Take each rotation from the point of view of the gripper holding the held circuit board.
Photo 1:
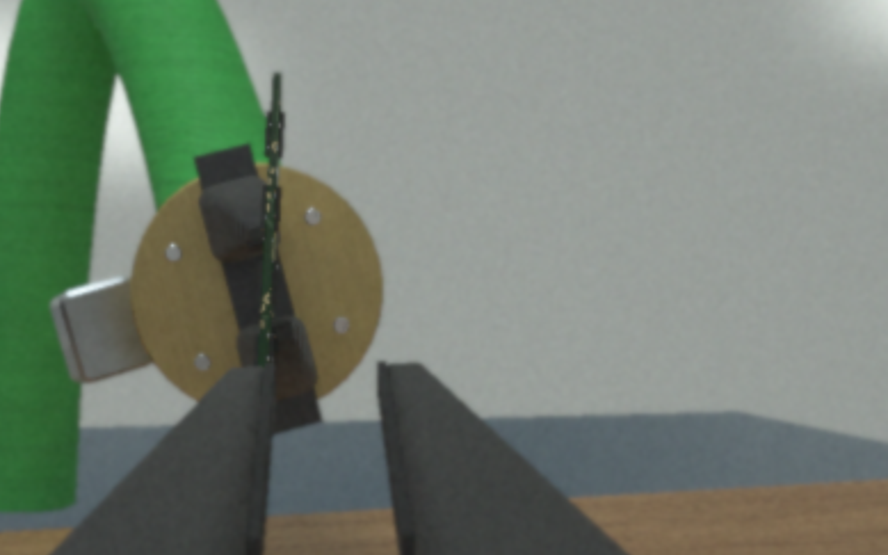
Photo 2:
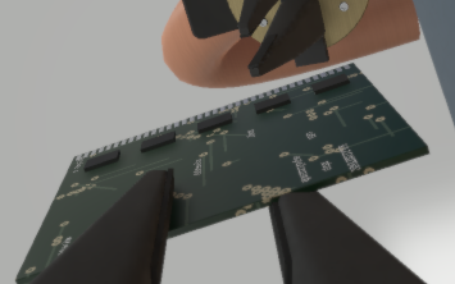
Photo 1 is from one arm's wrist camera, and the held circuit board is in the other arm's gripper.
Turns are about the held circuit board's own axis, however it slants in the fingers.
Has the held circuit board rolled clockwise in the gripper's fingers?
no
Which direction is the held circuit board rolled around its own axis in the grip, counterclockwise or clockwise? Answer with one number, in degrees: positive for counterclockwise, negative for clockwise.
17.6
